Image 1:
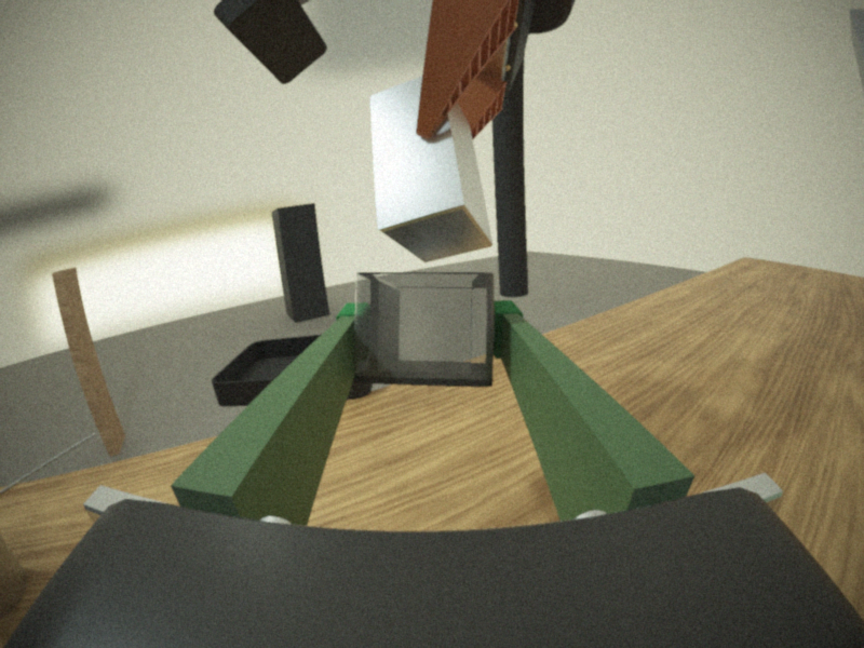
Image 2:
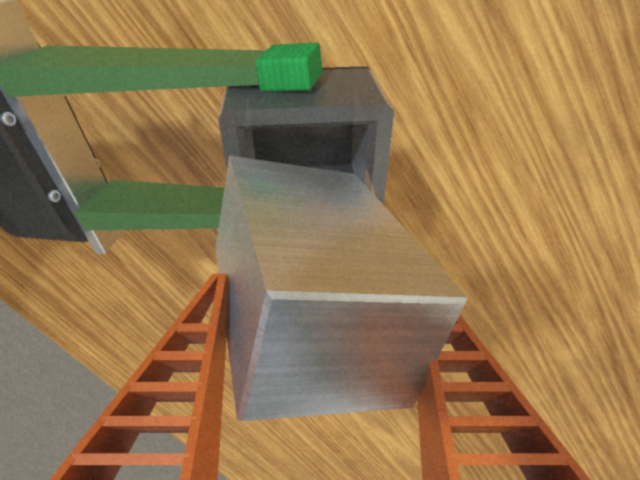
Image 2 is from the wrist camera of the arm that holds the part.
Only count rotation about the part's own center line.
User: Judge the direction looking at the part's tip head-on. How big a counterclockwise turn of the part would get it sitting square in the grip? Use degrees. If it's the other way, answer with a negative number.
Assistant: -14

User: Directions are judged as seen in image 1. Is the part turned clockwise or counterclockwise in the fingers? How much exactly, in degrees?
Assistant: Counterclockwise, 14 deg

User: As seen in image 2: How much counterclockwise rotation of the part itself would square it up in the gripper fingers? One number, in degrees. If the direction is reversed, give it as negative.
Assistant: 14

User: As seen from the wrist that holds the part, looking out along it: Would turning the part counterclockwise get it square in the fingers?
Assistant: Yes
